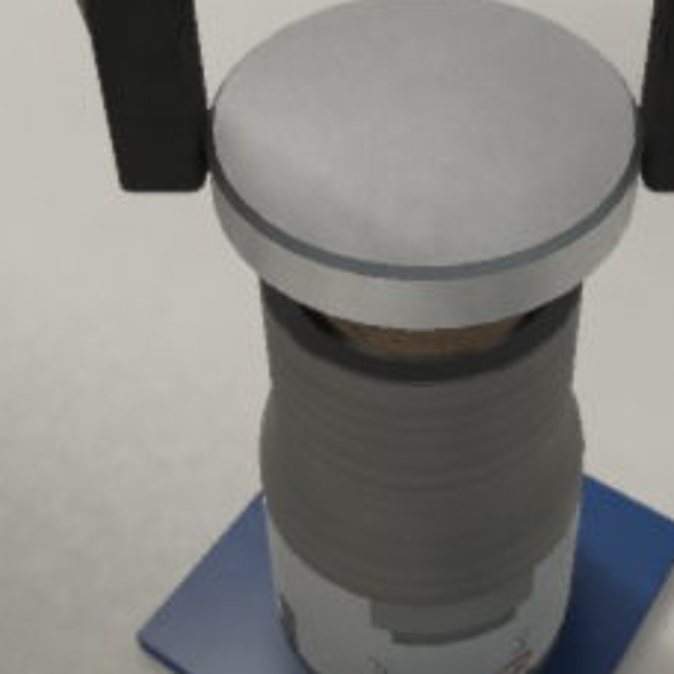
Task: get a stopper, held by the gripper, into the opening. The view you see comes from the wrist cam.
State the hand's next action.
Move the stopper 0.004 m away from the camera. Then guide it straight in.
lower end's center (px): (423, 263)
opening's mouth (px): (420, 253)
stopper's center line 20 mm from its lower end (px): (423, 136)
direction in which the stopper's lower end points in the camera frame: [0.01, 0.78, 0.63]
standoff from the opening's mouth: 0.003 m
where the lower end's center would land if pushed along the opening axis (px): (423, 279)
